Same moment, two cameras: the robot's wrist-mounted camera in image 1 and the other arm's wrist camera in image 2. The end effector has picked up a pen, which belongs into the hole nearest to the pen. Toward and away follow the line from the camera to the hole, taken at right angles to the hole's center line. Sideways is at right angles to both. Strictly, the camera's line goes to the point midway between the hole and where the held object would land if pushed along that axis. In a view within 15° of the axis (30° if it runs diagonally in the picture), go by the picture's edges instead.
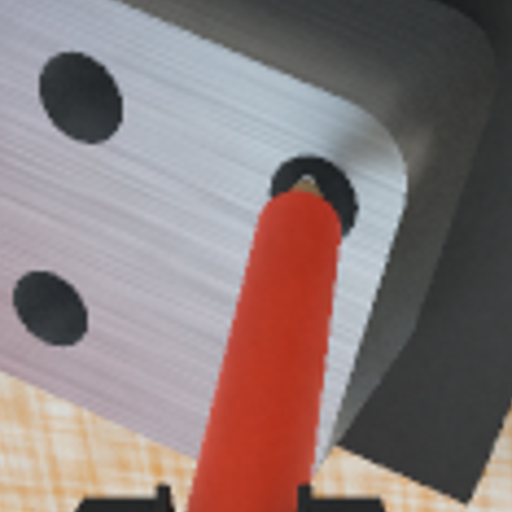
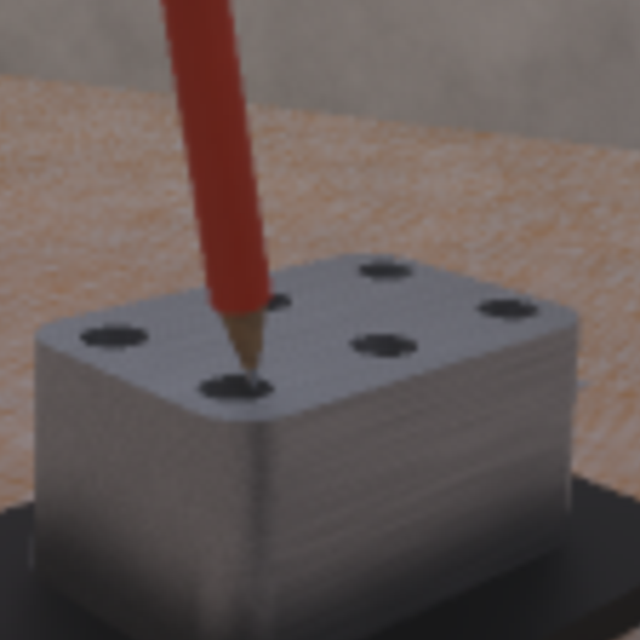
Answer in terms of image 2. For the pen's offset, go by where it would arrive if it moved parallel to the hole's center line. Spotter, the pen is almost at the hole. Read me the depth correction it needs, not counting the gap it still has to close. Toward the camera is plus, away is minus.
-2 mm
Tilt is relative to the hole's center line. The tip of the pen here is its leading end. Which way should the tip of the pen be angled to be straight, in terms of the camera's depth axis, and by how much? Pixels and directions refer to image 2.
Toward the camera, 16°
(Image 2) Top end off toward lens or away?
toward
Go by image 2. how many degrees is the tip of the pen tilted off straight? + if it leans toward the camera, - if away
-16°
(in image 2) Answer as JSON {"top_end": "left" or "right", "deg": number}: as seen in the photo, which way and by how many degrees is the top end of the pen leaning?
{"top_end": "left", "deg": 9}
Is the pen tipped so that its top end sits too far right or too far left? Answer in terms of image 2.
left
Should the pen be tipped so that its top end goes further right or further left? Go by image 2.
right
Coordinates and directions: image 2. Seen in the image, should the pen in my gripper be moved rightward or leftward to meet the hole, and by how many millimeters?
Leftward, 3 mm
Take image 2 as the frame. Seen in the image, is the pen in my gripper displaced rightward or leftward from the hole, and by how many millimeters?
Rightward, 3 mm
